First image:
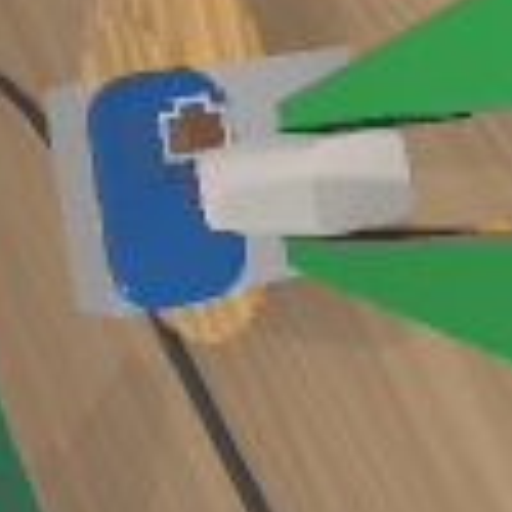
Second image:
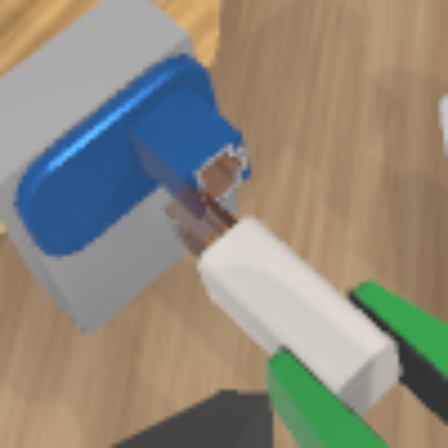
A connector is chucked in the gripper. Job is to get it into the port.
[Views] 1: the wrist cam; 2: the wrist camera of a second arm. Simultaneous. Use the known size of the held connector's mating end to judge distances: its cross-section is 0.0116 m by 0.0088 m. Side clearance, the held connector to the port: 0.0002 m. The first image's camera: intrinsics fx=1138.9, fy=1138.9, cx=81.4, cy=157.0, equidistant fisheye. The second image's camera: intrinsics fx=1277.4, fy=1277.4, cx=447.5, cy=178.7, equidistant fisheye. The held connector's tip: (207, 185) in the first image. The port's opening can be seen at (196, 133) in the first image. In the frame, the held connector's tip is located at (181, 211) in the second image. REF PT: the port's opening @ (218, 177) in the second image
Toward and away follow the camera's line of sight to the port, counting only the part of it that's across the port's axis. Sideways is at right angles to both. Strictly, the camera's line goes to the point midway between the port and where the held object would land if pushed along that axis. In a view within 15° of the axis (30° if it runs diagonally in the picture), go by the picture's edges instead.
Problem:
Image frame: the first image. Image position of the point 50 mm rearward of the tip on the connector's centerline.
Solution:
(351, 180)
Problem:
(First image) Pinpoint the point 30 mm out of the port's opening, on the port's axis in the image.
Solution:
(278, 121)
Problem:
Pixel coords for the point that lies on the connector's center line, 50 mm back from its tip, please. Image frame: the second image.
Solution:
(359, 374)
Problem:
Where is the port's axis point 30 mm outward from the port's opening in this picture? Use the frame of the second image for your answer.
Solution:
(323, 271)
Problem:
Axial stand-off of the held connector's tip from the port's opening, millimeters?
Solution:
0.4 mm
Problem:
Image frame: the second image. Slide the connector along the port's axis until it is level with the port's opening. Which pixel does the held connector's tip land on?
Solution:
(180, 210)
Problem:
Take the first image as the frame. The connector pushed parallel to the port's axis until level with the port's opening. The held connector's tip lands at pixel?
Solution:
(206, 185)
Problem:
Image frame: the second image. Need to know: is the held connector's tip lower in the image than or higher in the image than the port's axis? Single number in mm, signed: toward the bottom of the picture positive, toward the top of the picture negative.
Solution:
9.8
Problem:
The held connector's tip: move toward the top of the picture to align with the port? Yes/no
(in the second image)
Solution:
Yes
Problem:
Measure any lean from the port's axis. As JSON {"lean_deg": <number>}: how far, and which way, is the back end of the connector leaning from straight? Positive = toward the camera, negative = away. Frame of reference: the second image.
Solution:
{"lean_deg": 2}
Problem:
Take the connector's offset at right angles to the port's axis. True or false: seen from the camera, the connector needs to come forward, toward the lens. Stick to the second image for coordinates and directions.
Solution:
False
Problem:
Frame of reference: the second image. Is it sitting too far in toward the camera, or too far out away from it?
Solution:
Too far in toward the camera
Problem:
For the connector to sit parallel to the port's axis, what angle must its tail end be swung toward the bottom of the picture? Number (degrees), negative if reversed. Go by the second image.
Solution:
0
